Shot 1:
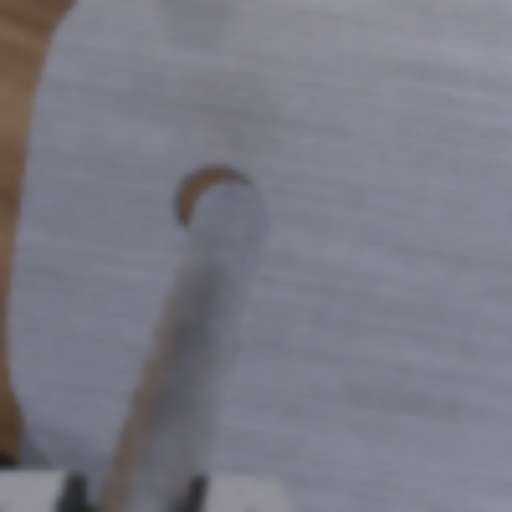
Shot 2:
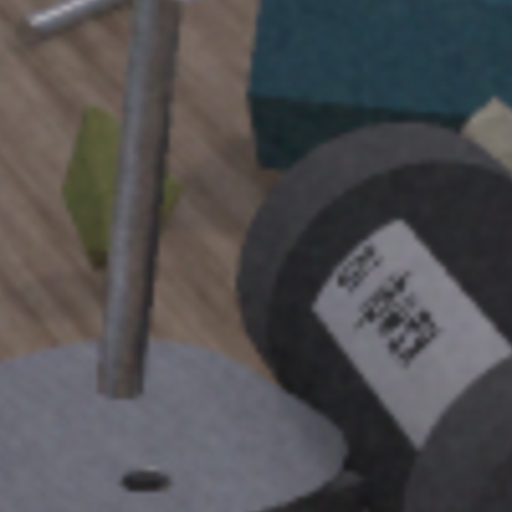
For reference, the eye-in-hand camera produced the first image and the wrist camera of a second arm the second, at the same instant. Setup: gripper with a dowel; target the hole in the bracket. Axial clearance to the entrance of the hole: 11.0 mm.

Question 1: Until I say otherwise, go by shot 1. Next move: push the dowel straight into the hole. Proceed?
Not yet. Tilt the dowel's tail end 3° right and 4° up in the image, pivoting on its tip. Shift the dowel 1.6 mm left and 2.3 mm down in the image. Then slide it straight in.
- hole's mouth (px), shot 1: x=217, y=210
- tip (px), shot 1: x=232, y=219
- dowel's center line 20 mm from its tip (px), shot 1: x=199, y=332
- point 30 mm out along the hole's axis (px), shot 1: x=189, y=343
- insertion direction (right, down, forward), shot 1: [-0.02, -0.38, 0.93]
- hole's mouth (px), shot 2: x=146, y=479
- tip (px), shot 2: x=119, y=389
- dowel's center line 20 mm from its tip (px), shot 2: x=136, y=217
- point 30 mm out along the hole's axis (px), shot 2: x=148, y=224
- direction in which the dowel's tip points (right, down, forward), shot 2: [-0.17, 0.93, 0.33]
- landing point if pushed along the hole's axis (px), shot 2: x=119, y=481
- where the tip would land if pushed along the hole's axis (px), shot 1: x=240, y=176
